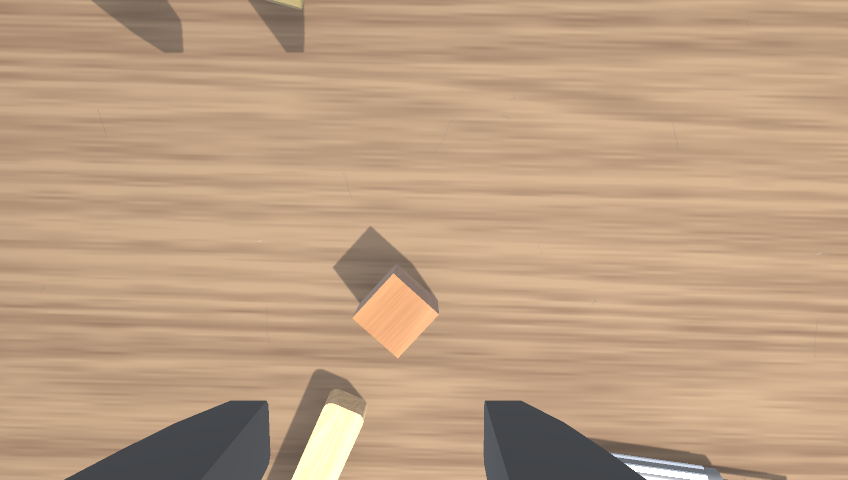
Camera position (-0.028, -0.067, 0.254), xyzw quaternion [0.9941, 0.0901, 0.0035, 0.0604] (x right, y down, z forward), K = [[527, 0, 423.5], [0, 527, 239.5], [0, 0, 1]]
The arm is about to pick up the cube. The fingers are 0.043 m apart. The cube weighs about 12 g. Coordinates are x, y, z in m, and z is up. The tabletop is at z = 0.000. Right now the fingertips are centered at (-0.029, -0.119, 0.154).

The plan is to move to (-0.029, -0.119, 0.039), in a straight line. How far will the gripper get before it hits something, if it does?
All the way

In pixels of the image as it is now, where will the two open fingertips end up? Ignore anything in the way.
(350, 298) and (453, 298)

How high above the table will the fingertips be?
0.039 m

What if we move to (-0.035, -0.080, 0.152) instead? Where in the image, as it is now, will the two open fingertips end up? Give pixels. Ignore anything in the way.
(267, 232) and (489, 232)

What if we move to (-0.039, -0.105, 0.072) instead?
(315, 278) and (437, 277)
